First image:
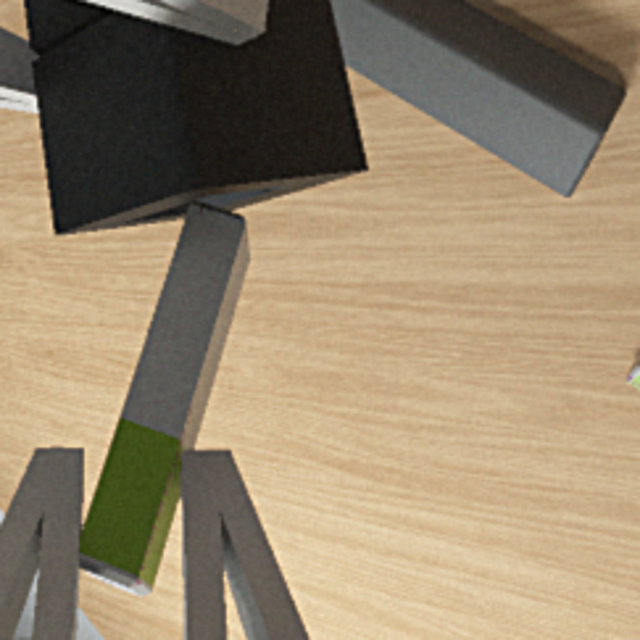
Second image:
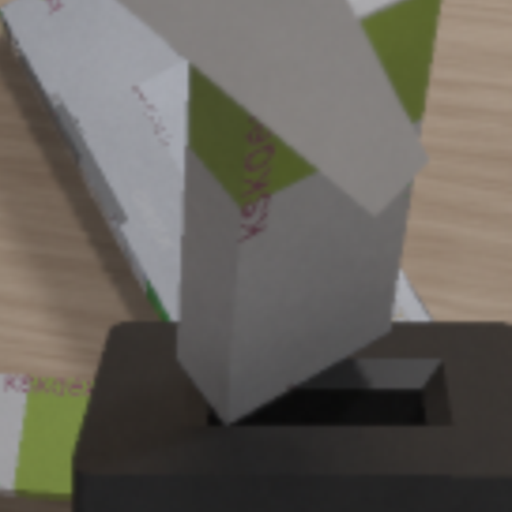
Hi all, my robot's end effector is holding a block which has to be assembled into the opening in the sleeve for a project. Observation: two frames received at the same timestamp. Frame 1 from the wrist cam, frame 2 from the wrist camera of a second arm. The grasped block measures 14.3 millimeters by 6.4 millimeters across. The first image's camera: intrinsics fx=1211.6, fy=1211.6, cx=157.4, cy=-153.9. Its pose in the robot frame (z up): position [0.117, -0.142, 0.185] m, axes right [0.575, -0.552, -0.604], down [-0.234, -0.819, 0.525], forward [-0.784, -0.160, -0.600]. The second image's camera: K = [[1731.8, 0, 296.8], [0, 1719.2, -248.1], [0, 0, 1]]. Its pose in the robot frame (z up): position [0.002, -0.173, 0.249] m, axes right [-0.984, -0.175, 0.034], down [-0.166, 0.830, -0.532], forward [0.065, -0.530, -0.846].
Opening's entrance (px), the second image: (316, 390)
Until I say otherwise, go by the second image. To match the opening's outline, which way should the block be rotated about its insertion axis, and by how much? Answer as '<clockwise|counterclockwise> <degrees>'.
clockwise 37
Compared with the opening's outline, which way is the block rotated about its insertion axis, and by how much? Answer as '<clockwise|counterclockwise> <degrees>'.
counterclockwise 37
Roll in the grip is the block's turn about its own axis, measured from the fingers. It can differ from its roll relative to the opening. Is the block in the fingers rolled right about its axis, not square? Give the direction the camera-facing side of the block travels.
Yes
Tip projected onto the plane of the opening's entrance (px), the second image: (284, 388)
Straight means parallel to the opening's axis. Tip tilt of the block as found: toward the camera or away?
As found, the tip is tilted 31° away from the camera.
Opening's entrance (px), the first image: (205, 204)
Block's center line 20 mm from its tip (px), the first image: (166, 408)
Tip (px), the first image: (223, 226)
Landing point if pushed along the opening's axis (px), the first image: (218, 200)
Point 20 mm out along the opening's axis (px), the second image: (316, 119)
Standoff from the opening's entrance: 2.8 mm
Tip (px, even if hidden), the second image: (284, 350)
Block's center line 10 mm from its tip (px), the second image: (293, 261)
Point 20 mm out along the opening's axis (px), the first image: (238, 391)
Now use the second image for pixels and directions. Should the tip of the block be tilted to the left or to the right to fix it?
The tip should be tilted to the right.
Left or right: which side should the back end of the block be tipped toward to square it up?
Left
